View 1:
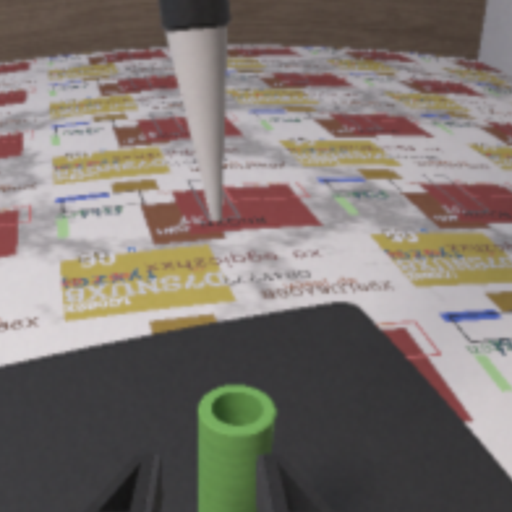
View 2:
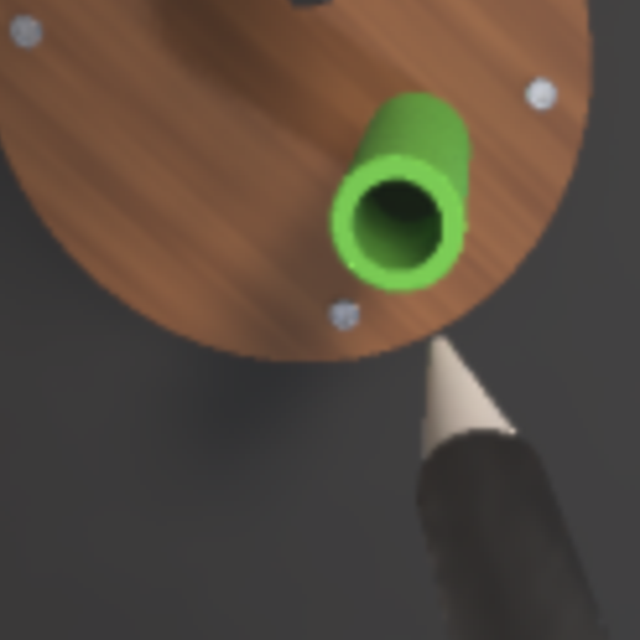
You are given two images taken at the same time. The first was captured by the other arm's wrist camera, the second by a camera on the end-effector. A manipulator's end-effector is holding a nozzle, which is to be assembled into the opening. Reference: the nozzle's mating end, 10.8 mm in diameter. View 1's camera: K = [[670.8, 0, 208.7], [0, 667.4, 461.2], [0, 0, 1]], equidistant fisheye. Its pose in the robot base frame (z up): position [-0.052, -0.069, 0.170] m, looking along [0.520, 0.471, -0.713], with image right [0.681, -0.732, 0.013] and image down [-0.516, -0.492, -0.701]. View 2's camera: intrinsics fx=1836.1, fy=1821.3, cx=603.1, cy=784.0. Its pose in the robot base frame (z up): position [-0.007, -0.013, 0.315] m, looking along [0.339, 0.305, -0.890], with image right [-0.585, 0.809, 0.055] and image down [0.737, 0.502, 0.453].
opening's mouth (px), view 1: (237,408)
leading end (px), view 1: (216,218)
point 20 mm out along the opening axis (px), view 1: (241,334)
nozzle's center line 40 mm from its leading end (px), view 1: (194,11)
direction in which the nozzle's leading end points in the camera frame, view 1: [0.10, 0.78, 0.61]
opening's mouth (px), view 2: (397,225)
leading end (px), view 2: (438,347)
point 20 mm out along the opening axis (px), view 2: (389,255)
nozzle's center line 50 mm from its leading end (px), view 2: (499,548)
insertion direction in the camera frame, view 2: [-0.05, -0.45, 0.89]
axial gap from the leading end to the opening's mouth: 4.29 cm
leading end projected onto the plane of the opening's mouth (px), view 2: (447,268)
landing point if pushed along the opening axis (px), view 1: (212,390)
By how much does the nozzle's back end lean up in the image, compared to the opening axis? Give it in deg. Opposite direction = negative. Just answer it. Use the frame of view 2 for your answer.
-7
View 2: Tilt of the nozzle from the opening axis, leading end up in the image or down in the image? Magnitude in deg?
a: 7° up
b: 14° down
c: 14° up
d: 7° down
a
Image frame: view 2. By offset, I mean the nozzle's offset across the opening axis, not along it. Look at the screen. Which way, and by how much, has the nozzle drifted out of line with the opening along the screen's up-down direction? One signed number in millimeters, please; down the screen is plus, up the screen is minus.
+5.5 mm
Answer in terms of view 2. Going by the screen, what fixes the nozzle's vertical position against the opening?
Bring it higher
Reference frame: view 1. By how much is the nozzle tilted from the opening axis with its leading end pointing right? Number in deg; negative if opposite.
7
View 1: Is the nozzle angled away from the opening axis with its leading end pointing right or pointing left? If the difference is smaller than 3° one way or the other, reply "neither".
right
